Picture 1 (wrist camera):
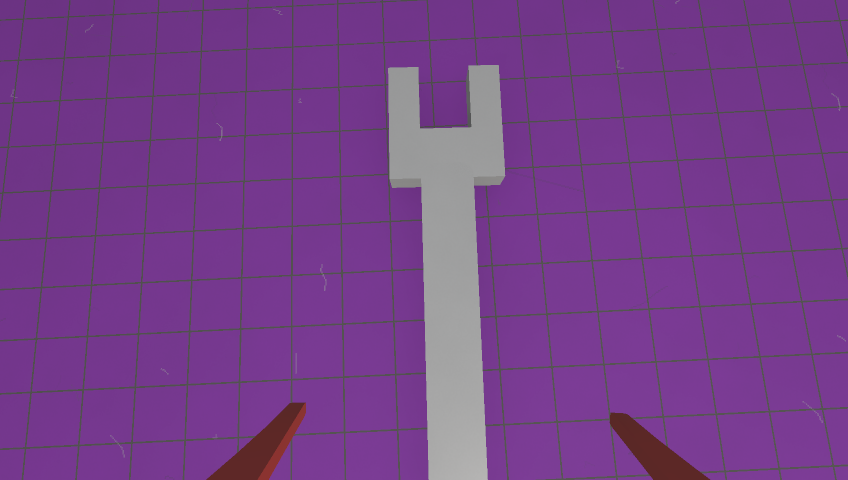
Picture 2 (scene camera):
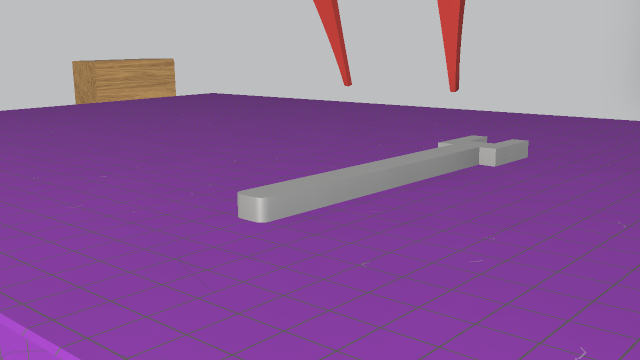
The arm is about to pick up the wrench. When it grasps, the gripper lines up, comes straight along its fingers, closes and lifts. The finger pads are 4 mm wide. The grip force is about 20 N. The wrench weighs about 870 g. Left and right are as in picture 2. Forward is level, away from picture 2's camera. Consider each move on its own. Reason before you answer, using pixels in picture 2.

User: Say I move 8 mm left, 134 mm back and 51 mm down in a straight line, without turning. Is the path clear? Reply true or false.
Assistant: Path of the gripper's tip: [397, 88] to [409, 205]
Height above the table: 65 mm to 14 mm
Nothing is in the way.
Answer: true

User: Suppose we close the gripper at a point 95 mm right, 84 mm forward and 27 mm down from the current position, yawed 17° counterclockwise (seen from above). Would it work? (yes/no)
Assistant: Open fingertips: [447, 110] and [558, 114]
Their height above the table: 39 mm
Way in: clear.
Between the pads: nothing. They close 25 mm short of it.
Answer: no

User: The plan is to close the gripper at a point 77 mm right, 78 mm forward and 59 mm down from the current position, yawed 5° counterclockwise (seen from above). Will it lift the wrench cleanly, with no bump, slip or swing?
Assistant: Open fingertips: [431, 147] and [531, 158]
Their height above the table: 6 mm
Way in: clear.
The fingers overlap it by 9 mm from their tips.
Width at the pads: 52 mm
Once gripped, the pads press on it head-on.
Weight: about 870 g
Center of mass: [411, 167]
That's more twist than the pads can resist.
Answer: No
